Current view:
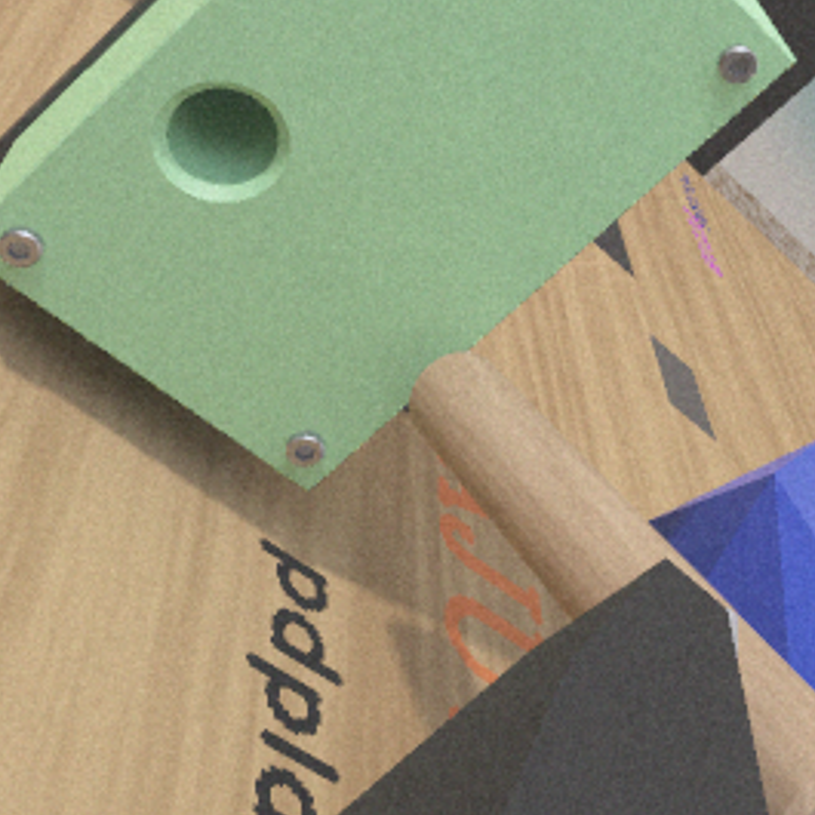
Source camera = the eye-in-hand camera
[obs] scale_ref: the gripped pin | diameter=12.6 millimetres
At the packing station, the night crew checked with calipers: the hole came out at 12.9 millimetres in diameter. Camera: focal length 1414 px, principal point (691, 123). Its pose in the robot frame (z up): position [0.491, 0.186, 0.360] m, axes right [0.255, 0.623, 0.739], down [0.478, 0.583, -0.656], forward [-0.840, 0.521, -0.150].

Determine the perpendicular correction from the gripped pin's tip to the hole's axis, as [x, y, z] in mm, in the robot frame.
[-5.3, -43.7, 6.3]
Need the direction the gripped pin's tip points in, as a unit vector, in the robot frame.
[-0.94, -0.07, -0.32]
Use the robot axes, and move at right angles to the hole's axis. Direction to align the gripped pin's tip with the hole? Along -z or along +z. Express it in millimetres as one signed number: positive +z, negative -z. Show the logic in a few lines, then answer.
Move right ≈ -30.4 mm, along [0.09, 0.77, 0.63]
Move to the far side ≈ -32.5 mm, along [0.08, 0.62, -0.78]
z: -30.4 × 0.63 + -32.5 × -0.78 = 6.2 mm
Answer: +6.2
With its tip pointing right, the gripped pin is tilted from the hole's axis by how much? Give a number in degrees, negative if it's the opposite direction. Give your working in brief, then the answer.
Tip at (451, 392)
50 mm back along its center line: (639, 603)
If it were straight, that would be at (464, 682)
The difference has a component of 169.8 px right
At about 9.82 px/mm, that's 169.8 / 9.82 = 17.3 mm
Its back end leans asin(17.3 / 50) = 20° that way, so its tip points left
Answer: -20
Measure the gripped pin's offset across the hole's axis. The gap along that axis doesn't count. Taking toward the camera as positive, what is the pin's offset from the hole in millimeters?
-32.5 mm
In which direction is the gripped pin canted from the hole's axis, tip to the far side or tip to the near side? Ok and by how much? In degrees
far side, 8°
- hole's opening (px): (221, 142)
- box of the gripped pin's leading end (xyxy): [414, 356, 487, 427]
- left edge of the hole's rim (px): (164, 138)
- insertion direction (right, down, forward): [-0.18, -0.40, 0.90]
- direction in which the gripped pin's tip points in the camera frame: [-0.52, -0.28, 0.80]
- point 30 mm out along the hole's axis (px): (185, 268)
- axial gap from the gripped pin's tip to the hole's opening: 2.1 mm
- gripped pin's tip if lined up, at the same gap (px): (219, 150)
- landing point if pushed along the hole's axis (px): (450, 383)
